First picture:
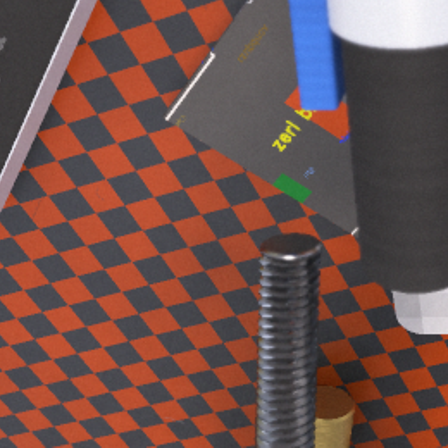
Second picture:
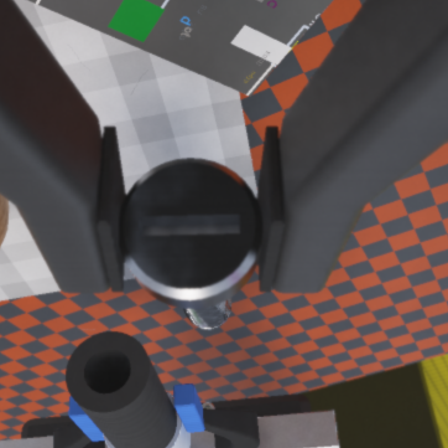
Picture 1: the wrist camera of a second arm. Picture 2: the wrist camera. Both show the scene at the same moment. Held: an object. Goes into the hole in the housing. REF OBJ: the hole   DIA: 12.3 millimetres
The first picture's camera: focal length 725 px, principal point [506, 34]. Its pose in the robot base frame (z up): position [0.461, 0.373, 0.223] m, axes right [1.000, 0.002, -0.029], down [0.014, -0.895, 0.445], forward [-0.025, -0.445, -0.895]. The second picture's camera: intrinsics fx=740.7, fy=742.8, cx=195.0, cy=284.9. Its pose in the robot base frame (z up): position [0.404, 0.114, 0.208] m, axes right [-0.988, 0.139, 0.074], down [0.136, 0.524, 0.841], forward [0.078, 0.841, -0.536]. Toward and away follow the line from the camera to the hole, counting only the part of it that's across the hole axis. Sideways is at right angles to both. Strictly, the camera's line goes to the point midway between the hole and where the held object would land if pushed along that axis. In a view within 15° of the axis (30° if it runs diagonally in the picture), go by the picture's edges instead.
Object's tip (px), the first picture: [291, 243]
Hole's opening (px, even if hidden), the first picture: [422, 250]
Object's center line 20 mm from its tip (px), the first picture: [288, 339]
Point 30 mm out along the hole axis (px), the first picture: [428, 375]
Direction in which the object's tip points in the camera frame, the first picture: [0.06, -0.99, -0.10]
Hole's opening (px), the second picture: [107, 370]
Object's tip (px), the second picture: [208, 306]
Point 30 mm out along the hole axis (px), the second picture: [74, 321]
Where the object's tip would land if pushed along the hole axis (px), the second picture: [211, 318]
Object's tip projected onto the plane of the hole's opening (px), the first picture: [286, 211]

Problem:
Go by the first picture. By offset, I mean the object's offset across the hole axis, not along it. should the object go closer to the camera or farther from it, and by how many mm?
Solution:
closer to the camera, 17.8 mm

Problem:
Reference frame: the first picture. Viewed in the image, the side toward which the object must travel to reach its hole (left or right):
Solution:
Right

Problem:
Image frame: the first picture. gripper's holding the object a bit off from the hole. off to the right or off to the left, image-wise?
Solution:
to the left

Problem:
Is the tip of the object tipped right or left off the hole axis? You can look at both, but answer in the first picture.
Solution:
Right

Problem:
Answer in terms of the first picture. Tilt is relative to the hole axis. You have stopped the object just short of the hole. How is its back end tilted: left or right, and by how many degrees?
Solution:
Left, 7°

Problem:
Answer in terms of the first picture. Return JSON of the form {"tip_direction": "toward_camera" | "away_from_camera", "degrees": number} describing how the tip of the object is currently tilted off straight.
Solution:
{"tip_direction": "away_from_camera", "degrees": 15}

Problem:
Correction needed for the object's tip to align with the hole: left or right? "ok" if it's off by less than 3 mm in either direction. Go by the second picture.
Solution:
Left

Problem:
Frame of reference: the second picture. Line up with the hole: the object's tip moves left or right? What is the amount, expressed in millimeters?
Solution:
29.8 mm left
